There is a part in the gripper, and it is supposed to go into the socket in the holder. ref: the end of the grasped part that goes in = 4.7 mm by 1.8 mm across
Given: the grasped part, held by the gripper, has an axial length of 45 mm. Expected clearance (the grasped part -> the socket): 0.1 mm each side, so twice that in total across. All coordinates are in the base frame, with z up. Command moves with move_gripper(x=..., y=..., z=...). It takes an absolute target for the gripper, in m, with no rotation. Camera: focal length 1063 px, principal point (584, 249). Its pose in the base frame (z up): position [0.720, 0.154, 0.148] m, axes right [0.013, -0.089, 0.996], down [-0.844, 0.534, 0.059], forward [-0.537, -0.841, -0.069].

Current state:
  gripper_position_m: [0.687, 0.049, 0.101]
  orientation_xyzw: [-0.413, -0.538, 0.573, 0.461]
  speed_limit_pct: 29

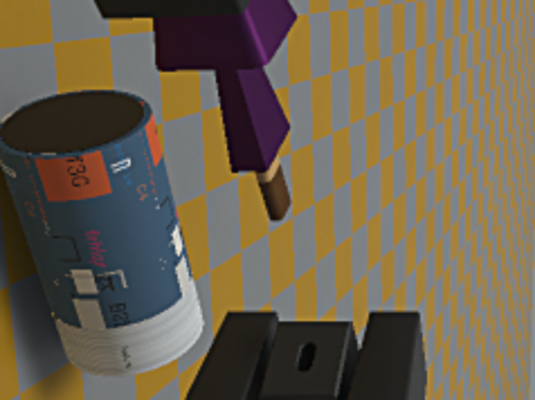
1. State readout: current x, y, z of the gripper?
[0.687, 0.049, 0.101]

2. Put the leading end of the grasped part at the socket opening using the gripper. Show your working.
Now at [0.687, 0.049, 0.101]
Move by [-0.028, -0.006, -0.002]
x: 0.687 - 0.028 = 0.659
y: 0.049 - 0.006 = 0.043
z: 0.101 - 0.002 = 0.099
So: move_gripper(x=0.659, y=0.043, z=0.099)
